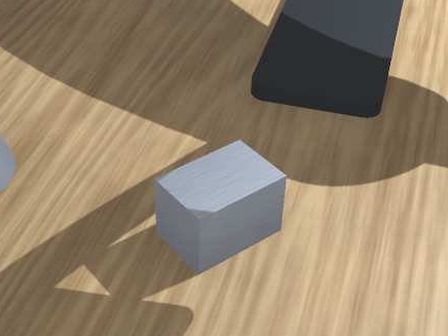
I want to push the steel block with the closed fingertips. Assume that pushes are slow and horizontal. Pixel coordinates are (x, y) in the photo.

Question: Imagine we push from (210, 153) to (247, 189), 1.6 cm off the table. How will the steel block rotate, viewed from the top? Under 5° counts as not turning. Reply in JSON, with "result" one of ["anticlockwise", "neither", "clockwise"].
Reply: {"result": "clockwise"}
